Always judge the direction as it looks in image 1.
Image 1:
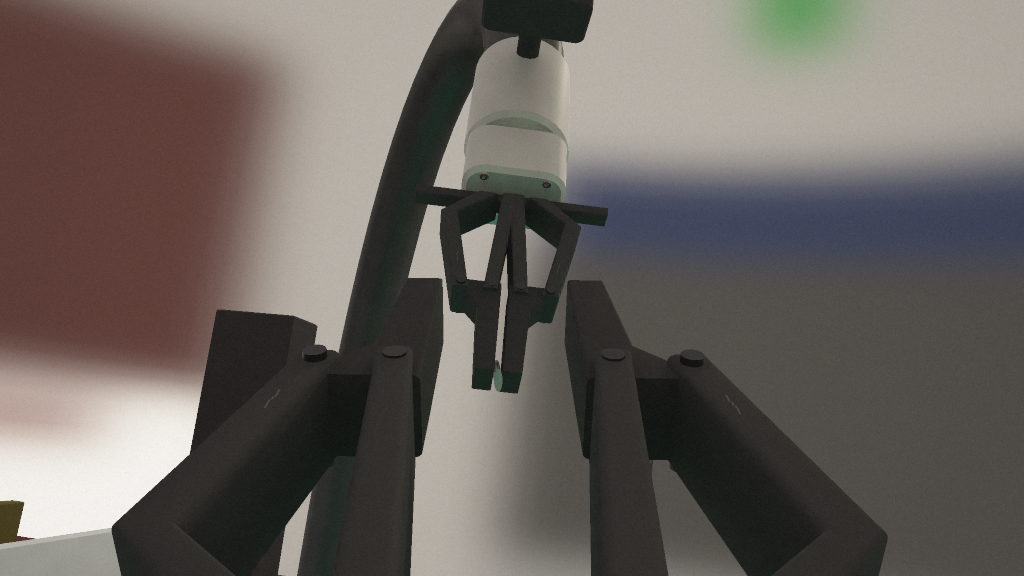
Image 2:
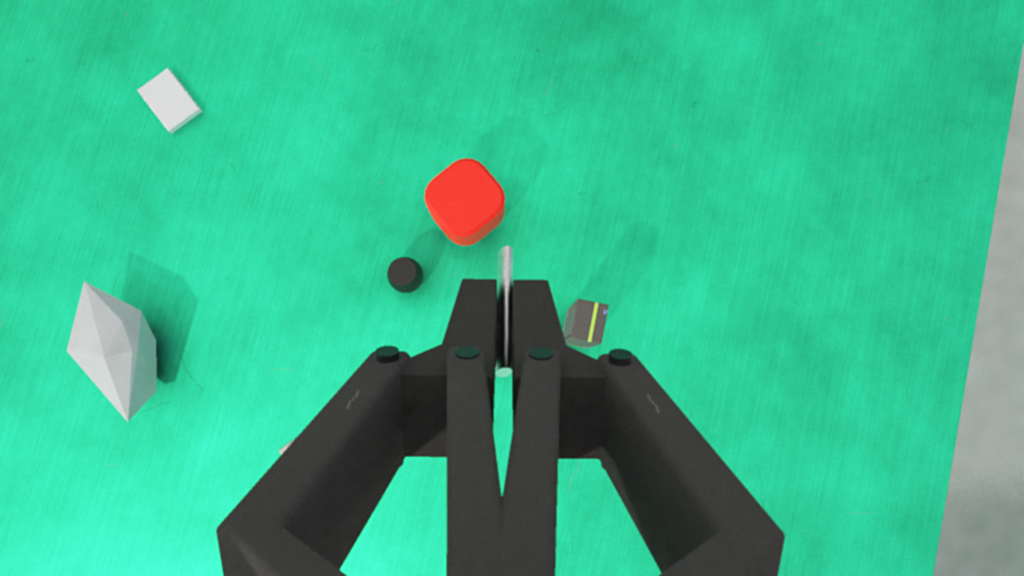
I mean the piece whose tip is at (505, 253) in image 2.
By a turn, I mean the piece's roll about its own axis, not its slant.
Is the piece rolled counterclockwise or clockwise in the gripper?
Counterclockwise
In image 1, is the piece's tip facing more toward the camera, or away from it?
Toward
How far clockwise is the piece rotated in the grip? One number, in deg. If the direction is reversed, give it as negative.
-7
